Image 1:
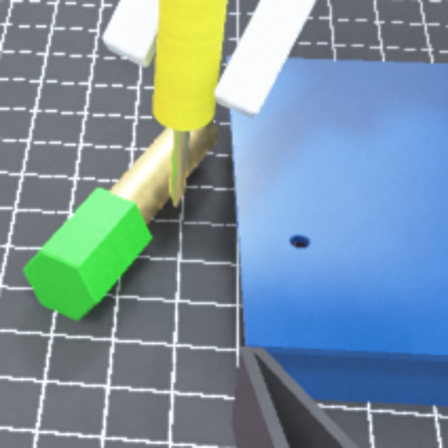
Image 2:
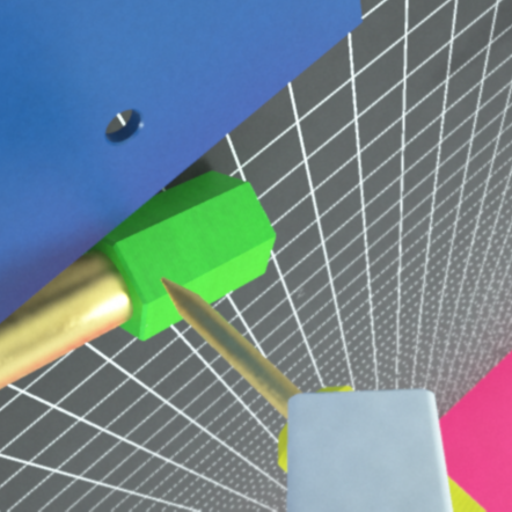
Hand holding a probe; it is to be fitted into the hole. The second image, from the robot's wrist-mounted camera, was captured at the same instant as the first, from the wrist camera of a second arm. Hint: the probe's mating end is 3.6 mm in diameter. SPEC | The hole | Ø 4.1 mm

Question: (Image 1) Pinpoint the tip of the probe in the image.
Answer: [175, 206]
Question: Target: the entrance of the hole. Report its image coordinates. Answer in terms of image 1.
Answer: [300, 241]
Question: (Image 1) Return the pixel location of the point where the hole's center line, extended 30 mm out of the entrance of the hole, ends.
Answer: [325, 129]
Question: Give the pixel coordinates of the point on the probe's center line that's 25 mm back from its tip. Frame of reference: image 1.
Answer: [182, 120]
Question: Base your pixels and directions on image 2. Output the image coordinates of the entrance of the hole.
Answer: [124, 127]
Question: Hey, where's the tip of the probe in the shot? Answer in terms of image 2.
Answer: [162, 278]
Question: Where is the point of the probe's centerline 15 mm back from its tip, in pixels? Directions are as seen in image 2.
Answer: [240, 353]
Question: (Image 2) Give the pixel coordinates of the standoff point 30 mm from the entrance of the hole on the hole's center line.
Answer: [322, 339]
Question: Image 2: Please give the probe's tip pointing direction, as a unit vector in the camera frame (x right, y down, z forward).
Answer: [-0.72, -0.61, 0.34]
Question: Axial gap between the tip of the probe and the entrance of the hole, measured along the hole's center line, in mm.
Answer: 1.8 mm
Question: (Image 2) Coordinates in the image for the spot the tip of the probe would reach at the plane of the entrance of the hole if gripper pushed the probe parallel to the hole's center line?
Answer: [154, 269]
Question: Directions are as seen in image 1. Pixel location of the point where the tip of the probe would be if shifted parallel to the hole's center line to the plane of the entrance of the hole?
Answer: [174, 212]
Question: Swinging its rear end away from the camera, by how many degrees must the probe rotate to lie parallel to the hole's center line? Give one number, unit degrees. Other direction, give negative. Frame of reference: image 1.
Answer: +5
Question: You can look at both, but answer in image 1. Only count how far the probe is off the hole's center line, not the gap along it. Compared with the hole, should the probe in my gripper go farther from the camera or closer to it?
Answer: It should go closer to the camera.
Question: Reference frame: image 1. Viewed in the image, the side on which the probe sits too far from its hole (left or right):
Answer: Left
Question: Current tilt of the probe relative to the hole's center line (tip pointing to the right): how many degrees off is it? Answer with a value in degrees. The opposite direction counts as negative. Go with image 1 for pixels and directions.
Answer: +1
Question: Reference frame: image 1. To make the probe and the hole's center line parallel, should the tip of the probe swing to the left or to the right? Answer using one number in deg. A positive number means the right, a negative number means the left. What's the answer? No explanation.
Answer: -1
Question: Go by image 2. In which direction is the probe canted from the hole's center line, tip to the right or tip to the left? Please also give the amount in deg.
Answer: 5° left
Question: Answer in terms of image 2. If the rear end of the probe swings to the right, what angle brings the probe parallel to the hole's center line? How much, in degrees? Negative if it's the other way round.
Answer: -5
